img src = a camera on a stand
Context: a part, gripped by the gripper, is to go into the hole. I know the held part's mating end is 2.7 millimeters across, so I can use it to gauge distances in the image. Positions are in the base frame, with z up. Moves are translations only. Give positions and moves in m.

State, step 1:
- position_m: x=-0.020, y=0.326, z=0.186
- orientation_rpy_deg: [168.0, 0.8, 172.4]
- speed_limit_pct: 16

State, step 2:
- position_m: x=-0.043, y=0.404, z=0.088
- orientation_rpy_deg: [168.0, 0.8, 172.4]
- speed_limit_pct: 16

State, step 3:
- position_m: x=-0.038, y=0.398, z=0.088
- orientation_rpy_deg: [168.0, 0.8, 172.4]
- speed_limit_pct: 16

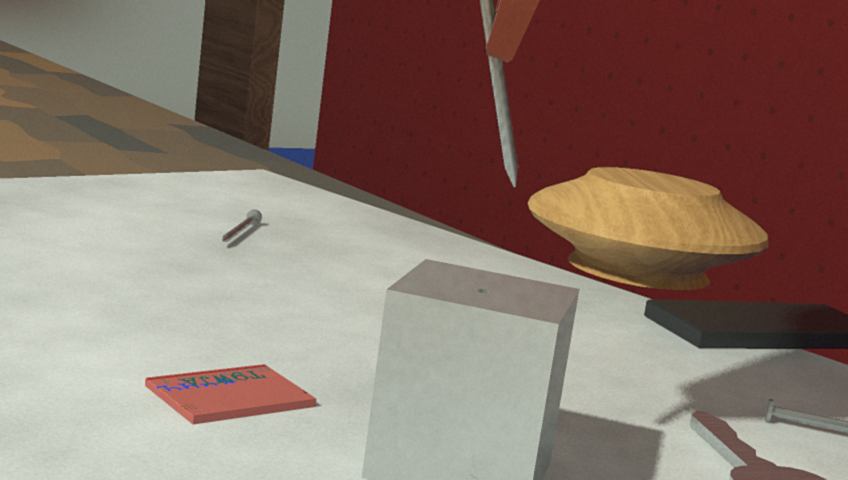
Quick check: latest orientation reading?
[168.0, 0.8, 172.4]
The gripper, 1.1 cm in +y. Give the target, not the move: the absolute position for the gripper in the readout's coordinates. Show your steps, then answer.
Now at x=-0.038, y=0.398, z=0.088
Move by x=0.000, y=0.011, z=0.000
x: -0.038 + 0.000 = -0.038
y: 0.398 + 0.011 = 0.409
z: 0.088 + 0.000 = 0.088
Answer: x=-0.038, y=0.409, z=0.088
